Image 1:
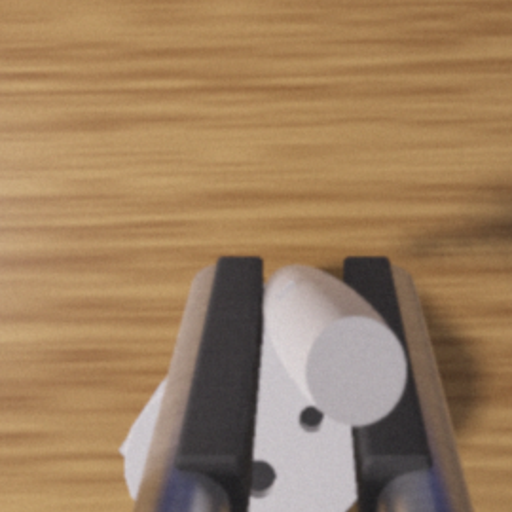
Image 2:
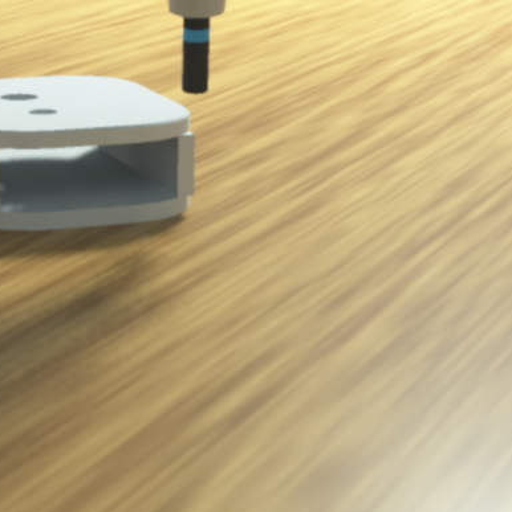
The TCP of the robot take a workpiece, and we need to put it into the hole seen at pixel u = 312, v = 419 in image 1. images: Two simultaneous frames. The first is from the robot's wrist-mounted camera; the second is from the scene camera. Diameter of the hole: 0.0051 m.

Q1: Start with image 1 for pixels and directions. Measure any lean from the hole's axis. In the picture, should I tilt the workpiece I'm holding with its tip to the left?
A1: No
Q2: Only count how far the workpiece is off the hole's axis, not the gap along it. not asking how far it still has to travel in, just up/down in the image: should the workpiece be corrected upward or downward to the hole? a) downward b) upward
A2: a
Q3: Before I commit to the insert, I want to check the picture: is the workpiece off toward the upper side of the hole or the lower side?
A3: It's off toward the upper side in the picture.
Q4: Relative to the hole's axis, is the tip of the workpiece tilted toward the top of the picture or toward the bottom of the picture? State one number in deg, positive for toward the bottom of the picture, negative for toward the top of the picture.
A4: 4
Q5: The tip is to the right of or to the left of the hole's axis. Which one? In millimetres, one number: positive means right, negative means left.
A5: -5.5
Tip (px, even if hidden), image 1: [283, 284]
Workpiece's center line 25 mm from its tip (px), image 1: [298, 301]
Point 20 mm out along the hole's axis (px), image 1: [312, 464]
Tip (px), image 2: [195, 90]
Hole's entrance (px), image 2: [42, 111]
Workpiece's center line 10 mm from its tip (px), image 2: [196, 32]
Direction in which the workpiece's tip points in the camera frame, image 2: [0.00, 0.90, 0.43]
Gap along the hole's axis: 5.1 mm
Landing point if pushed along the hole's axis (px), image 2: [194, 120]
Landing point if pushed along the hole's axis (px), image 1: [284, 280]
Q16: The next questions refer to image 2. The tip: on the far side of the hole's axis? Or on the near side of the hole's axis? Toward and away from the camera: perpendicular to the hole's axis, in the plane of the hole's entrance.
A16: Near side
